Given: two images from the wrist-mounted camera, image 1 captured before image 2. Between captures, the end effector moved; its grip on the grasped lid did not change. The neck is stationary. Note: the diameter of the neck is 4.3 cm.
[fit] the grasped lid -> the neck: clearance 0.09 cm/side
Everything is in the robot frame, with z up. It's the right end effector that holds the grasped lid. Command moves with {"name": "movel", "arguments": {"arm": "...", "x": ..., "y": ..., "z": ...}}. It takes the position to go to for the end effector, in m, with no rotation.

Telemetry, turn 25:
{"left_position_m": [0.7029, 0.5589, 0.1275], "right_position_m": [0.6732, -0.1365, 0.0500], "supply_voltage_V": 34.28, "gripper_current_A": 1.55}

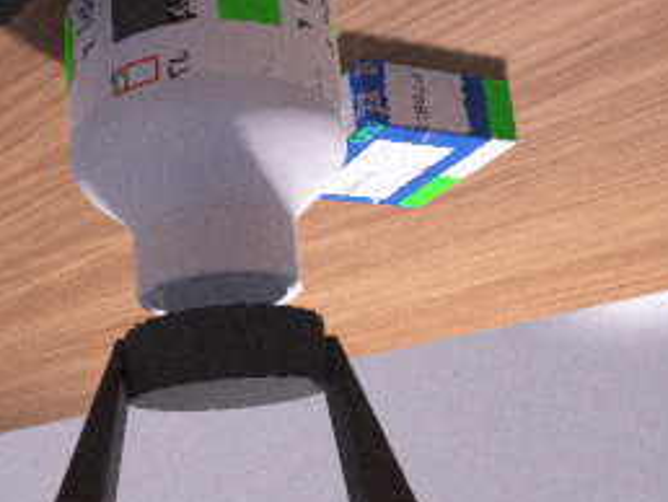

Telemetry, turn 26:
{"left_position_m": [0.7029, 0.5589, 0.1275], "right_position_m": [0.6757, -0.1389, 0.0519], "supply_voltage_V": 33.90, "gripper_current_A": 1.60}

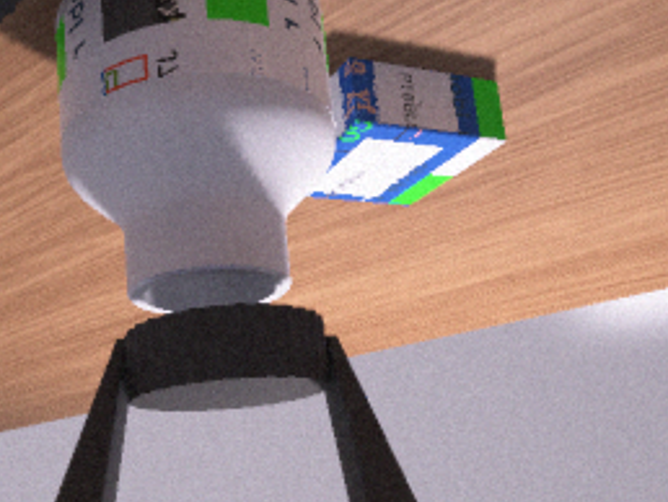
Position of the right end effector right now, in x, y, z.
[0.6757, -0.1389, 0.0519]
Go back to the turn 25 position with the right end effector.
{"name": "movel", "arguments": {"arm": "right", "x": 0.6732, "y": -0.1365, "z": 0.0500}}
